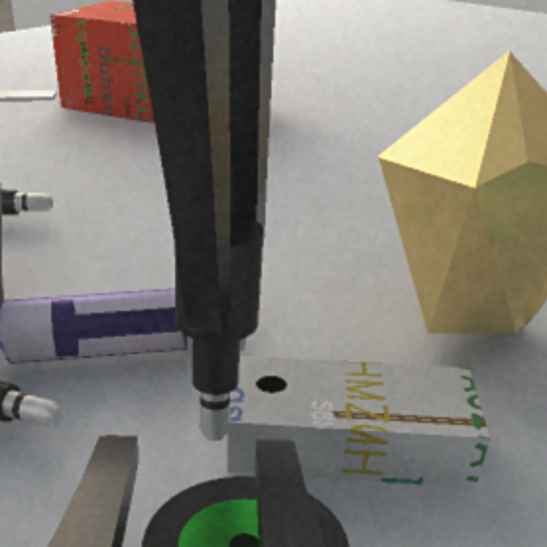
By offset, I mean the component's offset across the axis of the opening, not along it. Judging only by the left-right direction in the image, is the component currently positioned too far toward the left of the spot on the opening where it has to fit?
Yes
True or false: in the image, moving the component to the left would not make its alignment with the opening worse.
False
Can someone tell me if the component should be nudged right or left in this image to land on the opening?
It should be nudged right.
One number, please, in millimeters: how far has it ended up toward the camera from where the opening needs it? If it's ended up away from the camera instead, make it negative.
+21.1 mm
